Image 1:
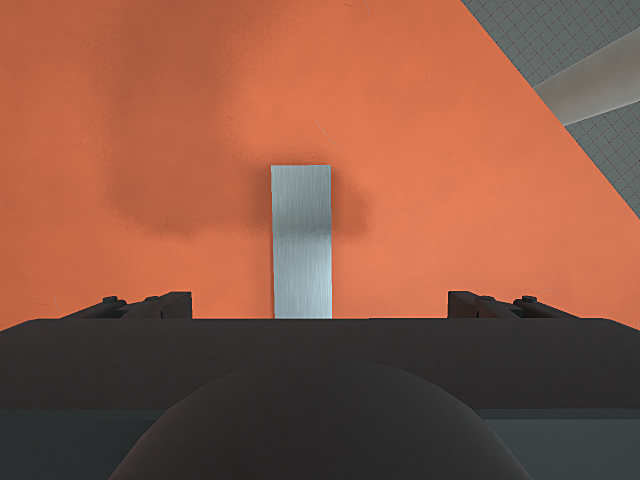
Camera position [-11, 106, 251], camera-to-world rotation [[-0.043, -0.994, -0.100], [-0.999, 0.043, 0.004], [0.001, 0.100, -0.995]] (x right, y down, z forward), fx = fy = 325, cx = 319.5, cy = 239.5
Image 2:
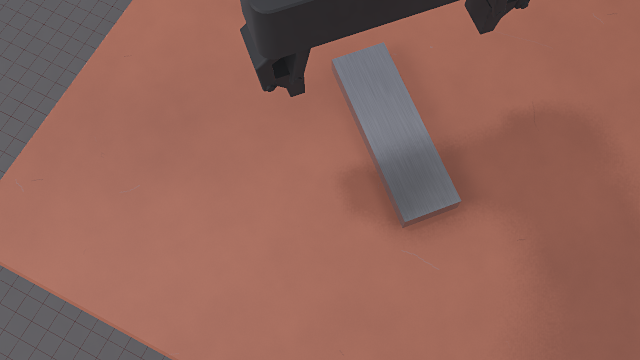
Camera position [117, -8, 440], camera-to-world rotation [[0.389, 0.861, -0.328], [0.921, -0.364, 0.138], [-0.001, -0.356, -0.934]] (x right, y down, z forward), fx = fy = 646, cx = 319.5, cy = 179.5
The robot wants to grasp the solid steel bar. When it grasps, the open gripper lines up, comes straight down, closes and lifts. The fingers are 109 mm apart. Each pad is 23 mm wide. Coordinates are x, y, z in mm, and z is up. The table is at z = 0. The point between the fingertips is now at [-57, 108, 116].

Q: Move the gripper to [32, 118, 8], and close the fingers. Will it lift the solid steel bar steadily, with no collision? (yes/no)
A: no

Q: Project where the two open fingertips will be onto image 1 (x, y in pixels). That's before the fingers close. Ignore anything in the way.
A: [226, 149] and [376, 149]

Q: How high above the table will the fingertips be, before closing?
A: 8 mm
